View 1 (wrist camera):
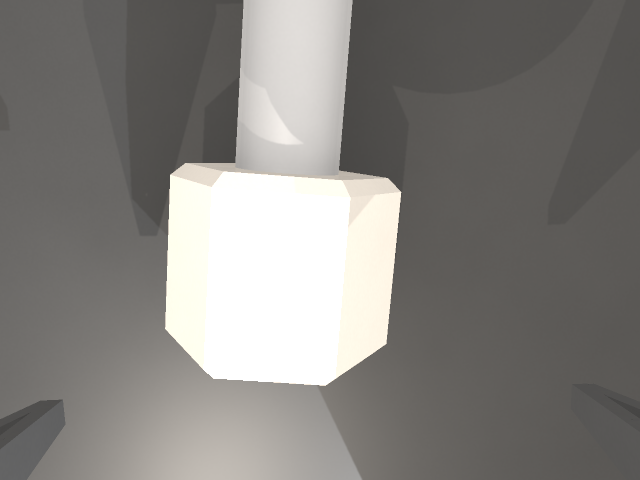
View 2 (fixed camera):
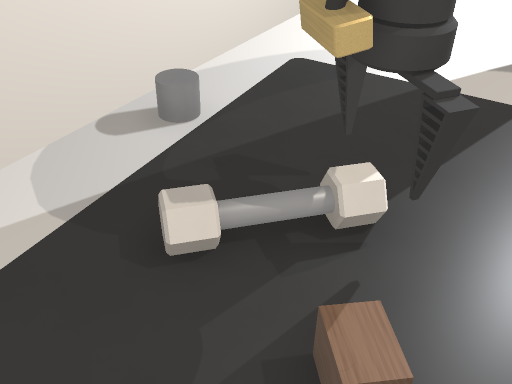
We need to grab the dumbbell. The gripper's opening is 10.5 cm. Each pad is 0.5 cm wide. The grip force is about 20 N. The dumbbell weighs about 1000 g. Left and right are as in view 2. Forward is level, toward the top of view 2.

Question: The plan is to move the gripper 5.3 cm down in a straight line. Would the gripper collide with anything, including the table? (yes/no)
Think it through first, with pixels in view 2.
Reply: Path of the gripper's tip: (377, 163) to (369, 211)
Height above the table: 4.7 cm to -0.6 cm
After 4.7 cm, a finger hits the table at (338, 174).
Answer: yes
